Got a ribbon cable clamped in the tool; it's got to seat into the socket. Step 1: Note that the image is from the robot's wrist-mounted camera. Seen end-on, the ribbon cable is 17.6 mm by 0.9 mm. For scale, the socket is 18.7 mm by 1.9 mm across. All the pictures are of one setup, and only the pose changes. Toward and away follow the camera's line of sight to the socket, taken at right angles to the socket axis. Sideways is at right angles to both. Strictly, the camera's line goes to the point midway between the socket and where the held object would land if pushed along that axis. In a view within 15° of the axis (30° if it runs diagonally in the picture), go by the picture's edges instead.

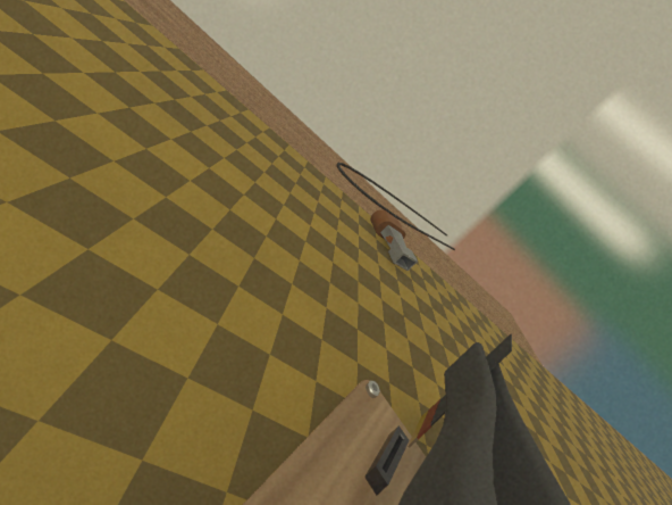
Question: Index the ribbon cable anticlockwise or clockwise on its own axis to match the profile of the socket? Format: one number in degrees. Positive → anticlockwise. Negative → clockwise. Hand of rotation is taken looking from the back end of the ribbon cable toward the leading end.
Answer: 0
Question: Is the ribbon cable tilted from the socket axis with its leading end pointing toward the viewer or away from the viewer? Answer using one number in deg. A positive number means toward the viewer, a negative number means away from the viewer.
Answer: 0
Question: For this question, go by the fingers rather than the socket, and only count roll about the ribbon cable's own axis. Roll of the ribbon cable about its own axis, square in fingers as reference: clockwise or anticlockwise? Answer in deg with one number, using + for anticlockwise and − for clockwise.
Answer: -17
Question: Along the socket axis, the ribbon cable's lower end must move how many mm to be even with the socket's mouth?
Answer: 10.4 mm

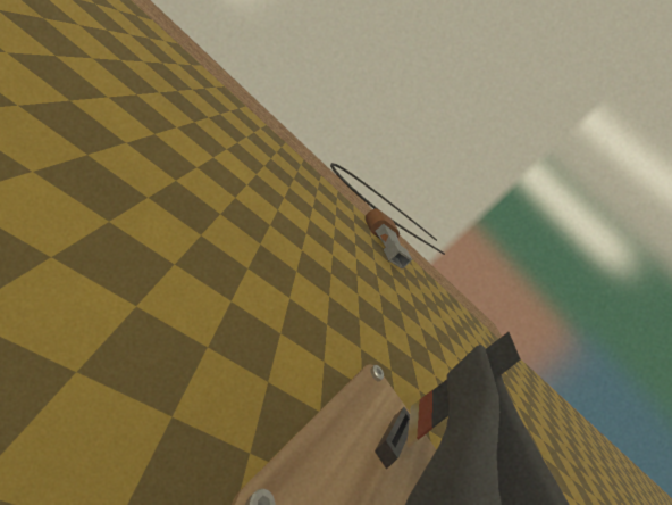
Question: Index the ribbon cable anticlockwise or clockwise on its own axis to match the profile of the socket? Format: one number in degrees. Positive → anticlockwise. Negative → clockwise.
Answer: -16
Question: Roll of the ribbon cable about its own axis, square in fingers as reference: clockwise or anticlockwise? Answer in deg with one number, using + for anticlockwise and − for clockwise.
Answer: 0
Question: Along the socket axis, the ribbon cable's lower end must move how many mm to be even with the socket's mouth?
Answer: 5.1 mm

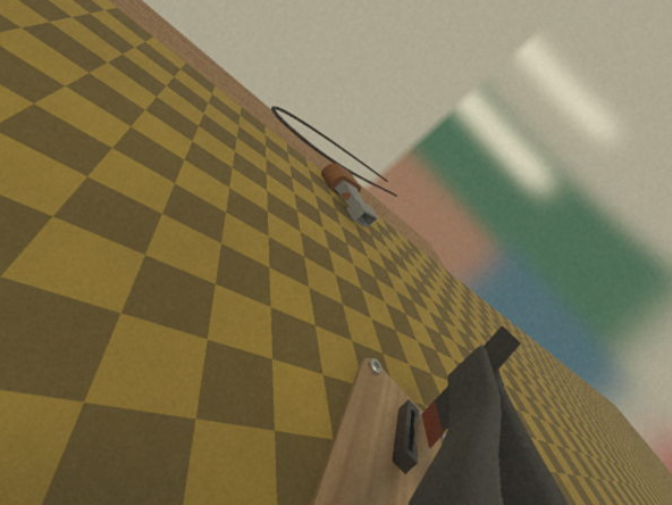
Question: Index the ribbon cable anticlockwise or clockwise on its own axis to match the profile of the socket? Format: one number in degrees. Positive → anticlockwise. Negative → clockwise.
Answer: 0
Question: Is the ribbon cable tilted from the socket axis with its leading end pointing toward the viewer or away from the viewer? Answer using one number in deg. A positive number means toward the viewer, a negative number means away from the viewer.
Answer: +10
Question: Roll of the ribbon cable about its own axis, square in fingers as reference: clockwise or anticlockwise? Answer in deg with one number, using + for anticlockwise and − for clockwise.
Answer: 0
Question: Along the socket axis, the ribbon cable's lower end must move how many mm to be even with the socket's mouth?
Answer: 1.9 mm

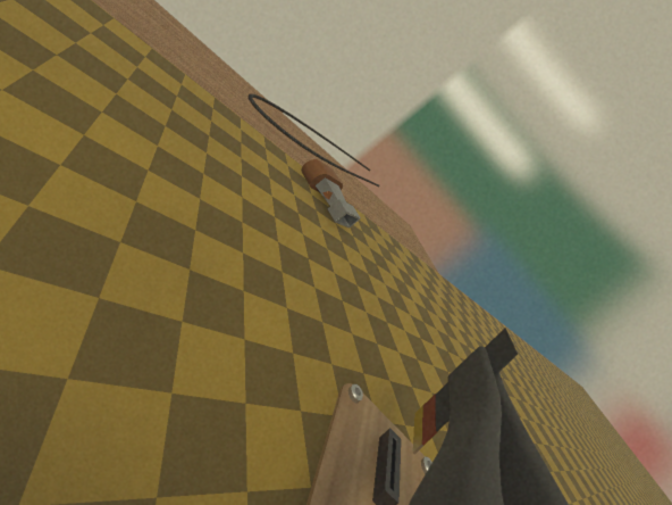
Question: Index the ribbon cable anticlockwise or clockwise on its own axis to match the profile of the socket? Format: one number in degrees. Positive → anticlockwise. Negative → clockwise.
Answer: +4
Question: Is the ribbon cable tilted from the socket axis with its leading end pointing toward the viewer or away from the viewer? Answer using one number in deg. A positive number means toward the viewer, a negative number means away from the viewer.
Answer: -1
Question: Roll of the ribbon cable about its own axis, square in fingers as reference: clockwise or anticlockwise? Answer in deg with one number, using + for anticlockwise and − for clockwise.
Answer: 0
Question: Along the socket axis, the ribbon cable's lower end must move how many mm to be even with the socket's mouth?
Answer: 10.6 mm
